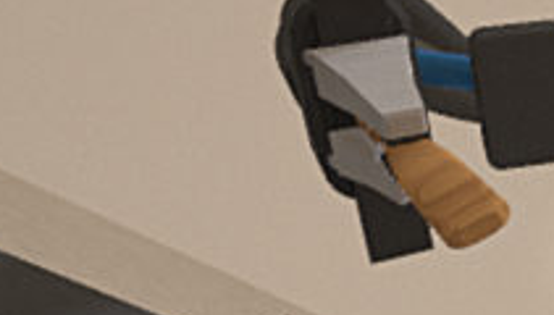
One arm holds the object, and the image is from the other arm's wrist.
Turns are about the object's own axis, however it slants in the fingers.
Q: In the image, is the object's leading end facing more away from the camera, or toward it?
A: toward
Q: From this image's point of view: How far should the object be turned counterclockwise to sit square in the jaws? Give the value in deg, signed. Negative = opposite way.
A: -16.9
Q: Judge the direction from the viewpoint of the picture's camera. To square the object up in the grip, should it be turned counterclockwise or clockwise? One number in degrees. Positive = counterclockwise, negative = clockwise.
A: -16.9
